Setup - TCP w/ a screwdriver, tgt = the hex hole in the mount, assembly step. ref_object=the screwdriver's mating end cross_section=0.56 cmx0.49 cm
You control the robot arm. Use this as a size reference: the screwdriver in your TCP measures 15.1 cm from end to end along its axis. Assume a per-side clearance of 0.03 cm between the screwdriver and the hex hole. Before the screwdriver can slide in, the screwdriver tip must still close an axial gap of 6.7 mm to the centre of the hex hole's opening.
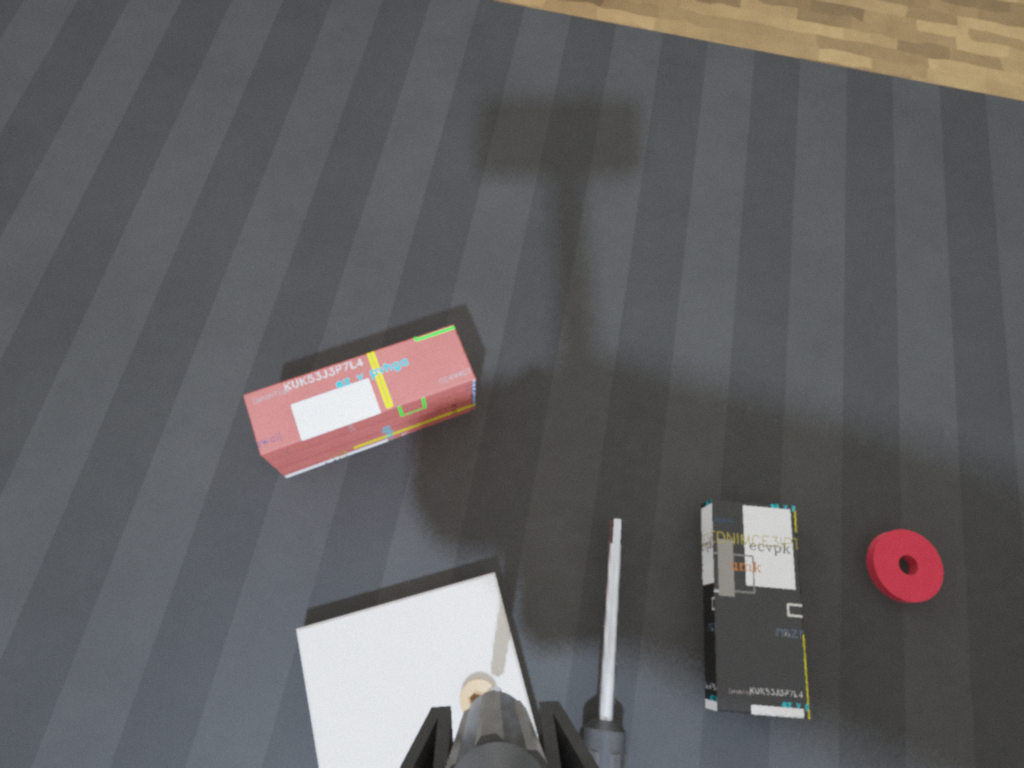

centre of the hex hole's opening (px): [478, 699]
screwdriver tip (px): [494, 692]
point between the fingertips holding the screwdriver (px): [496, 738]
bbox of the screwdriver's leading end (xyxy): [487, 684, 502, 701]
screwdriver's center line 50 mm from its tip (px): [495, 711]
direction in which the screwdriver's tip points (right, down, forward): [-0.03, 0.33, 0.94]
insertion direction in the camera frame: [-0.06, 0.35, 0.93]
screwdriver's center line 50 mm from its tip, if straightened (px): [500, 706]
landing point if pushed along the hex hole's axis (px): [494, 691]
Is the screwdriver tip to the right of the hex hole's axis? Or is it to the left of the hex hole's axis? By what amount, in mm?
right, 5.6 mm
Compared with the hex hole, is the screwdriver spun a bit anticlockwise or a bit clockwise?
clockwise
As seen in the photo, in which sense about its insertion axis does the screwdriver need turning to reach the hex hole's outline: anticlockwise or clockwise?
anticlockwise
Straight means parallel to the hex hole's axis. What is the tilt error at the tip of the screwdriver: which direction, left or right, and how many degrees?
Right, 1.7°
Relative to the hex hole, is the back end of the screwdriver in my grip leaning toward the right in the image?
No
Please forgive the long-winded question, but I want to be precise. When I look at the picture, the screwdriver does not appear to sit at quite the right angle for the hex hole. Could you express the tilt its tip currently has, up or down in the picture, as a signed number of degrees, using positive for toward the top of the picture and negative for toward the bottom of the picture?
+1.5°
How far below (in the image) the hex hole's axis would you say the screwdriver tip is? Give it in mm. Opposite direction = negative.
-2.6
